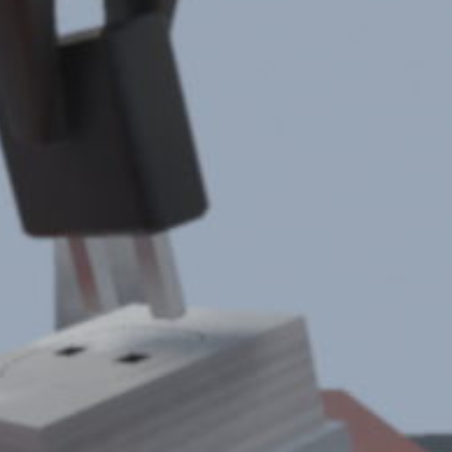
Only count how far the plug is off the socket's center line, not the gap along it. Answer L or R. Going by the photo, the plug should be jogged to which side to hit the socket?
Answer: L
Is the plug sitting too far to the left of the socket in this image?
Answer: No
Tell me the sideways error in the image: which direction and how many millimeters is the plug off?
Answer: Right, 9 mm
